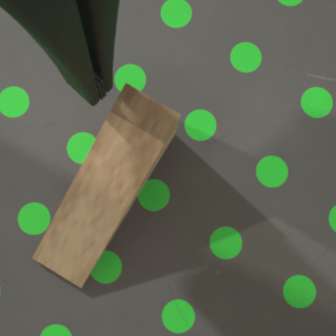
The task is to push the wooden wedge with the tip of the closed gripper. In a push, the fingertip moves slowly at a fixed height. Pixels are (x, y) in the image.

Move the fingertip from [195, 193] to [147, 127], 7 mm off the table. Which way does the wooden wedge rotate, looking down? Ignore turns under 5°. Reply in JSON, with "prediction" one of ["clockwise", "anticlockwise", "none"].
{"prediction": "anticlockwise"}
